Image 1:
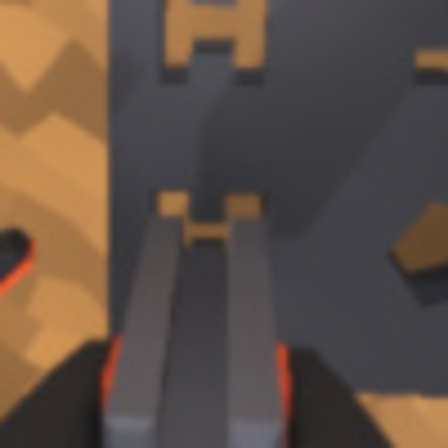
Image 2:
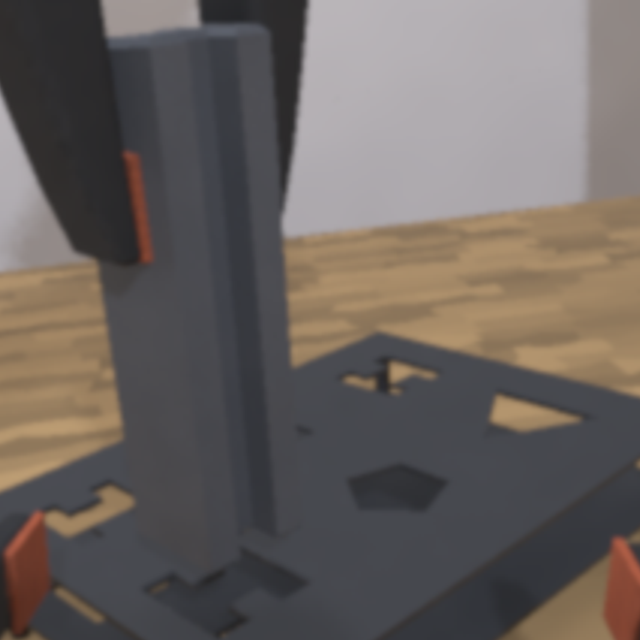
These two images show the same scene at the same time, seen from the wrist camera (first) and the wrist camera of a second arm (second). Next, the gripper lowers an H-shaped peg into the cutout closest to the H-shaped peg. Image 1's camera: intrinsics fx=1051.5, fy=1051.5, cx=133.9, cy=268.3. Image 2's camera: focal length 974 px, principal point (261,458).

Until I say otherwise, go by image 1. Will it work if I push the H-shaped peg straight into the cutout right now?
Yes. It's lined up and straight, so slide it straight in.
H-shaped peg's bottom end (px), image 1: (205,266)
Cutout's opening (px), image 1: (206,246)
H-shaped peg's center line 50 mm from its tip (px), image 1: (198,384)
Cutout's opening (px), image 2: (226,584)
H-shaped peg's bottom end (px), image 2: (220,533)
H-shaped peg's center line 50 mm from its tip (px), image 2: (189,252)
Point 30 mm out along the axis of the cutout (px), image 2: (207,434)
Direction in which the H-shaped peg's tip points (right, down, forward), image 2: [0.08, 0.90, 0.44]
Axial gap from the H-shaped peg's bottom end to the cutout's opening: 10.8 mm
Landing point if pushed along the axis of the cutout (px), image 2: (226,584)
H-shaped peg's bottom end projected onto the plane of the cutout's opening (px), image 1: (206,247)
